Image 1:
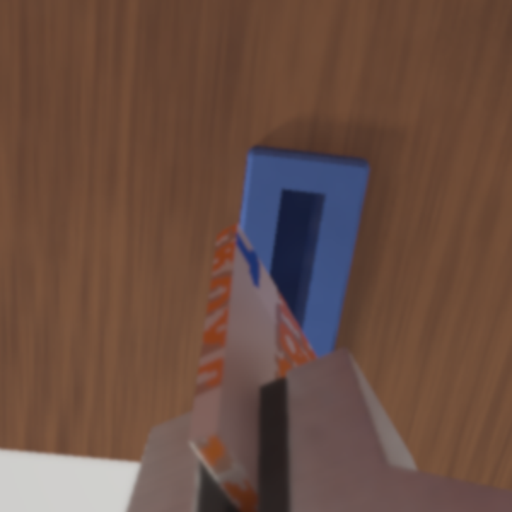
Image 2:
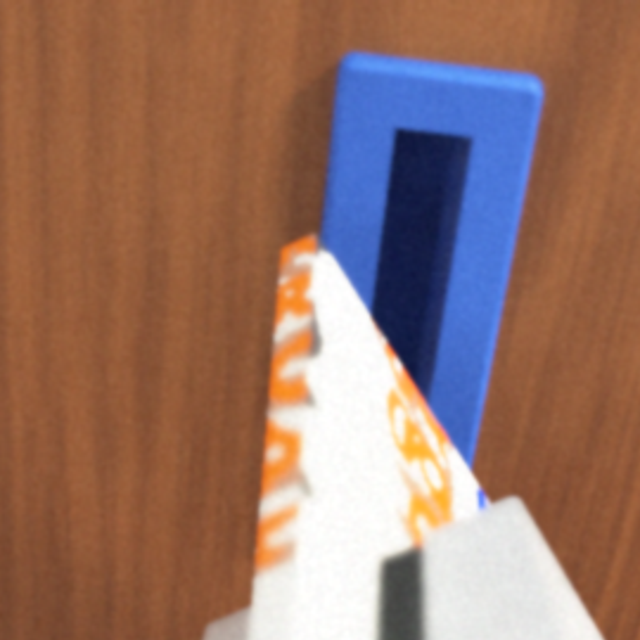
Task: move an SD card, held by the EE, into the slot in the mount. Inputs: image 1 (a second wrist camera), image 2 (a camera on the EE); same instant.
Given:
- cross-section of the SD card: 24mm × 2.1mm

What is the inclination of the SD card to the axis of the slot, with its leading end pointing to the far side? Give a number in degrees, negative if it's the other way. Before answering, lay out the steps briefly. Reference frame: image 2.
Leading end at [401, 397]
10 mm back along its center line: [404, 505]
If it were straight, that would be at [401, 499]
The difference has a component of 5.8 px to the far side
At about 14.64 px/mm, that's 5.8 / 14.64 = 0.4 mm
Its rear end leans asin(0.4 / 10) = 2° that way, so its leading end points to the near side
=> -2

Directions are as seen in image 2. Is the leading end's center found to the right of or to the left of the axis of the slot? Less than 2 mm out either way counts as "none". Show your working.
Leading end at [401, 397], slot at [404, 333]
Gap along the axis ≈ 5.2 mm
Pushed straight in, it lands at [402, 350]
Its miss has a component of 2.2 px left
Scale that way ≈ 16.29 px/mm
Offset = 2.2 / 16.29 = 0.1 mm
=> none

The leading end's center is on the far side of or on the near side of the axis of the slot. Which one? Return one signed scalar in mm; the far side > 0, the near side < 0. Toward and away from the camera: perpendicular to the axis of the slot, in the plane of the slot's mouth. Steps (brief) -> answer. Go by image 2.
Image 2: leading end at [401, 397], slot at [404, 333]
Image 1: leading end at [288, 328], slot at [286, 310]
Let g be the gap along the axis, d the offset away from image 2's camera, and s the offset to the right in image 2
s ≈ -0.1 mm
In image 2 it looks 3.7 mm out along the axis: 0.52 g + 0.85 d = 3.7
In image 1 it looks 1.7 mm out along the axis: 0.52 g - 0.85 d - 0.03 s = 1.7
Solving: g = 5.2 mm, d = 1.2 mm
=> +1.2

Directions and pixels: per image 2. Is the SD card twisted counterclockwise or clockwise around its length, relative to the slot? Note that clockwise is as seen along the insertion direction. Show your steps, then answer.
Across its leading end, its midline runs from [386, 404] to [417, 390]
Matched to the slot, that would run from [384, 395] to [419, 398]
So it's rolled about 35° counterclockwise
=> Counterclockwise
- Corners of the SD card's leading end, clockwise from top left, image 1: [217, 231], [237, 221], [351, 414], [333, 421]
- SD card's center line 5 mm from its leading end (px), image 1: [288, 355]
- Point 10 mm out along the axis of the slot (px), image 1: [287, 366]
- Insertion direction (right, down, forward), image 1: [0.00, -0.59, 0.81]
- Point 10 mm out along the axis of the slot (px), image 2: [404, 427]
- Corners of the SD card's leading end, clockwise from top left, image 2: [282, 247], [315, 231], [504, 526], [475, 538]
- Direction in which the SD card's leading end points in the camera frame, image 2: [-0.01, -0.67, 0.74]
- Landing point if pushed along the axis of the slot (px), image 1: [287, 300]

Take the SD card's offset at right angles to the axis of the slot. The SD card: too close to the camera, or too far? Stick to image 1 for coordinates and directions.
Too close

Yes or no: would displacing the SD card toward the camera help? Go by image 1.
No
